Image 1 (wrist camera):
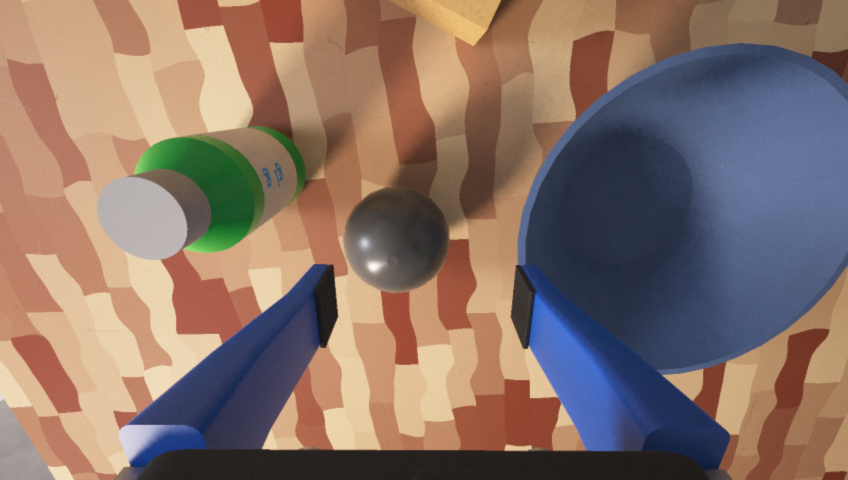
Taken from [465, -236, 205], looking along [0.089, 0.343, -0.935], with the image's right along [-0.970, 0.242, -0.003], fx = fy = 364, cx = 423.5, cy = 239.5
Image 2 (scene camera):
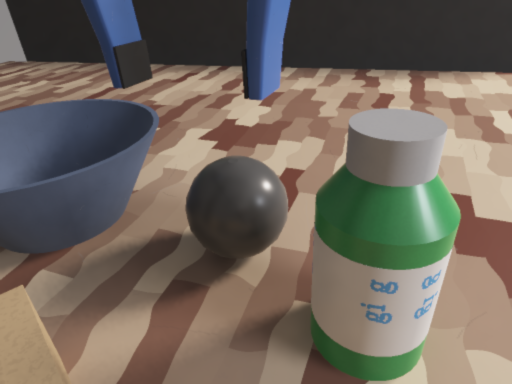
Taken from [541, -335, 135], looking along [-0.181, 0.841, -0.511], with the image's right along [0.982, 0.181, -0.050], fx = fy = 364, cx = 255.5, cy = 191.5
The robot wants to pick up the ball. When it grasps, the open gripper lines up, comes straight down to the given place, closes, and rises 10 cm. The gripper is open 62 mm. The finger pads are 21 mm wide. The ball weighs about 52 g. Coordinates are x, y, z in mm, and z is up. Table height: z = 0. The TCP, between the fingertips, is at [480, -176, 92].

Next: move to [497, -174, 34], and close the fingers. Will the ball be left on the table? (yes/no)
no

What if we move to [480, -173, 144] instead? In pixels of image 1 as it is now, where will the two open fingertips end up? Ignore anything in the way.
[287, 416] and [567, 418]

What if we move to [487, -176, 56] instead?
[339, 255] and [478, 255]

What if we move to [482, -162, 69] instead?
[355, 293] and [501, 293]

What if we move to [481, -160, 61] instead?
[361, 289] and [500, 289]

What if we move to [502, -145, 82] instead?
[316, 354] and [466, 354]

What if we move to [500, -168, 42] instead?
[326, 264] and [452, 264]

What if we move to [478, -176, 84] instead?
[346, 279] and [513, 280]
